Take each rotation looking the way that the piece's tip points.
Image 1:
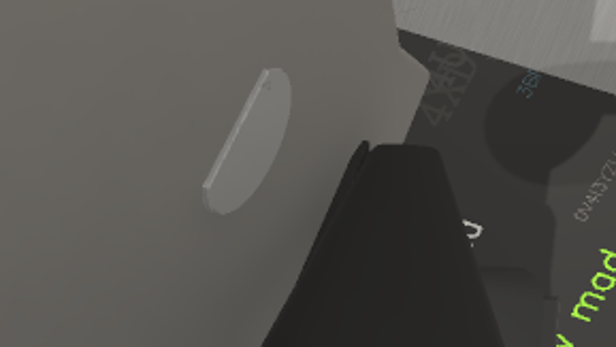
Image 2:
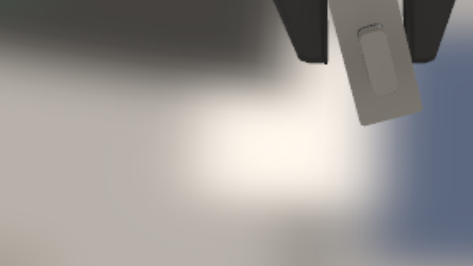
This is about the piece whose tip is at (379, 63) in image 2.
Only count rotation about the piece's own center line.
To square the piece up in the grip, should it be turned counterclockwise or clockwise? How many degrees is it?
Counterclockwise, 15.4°
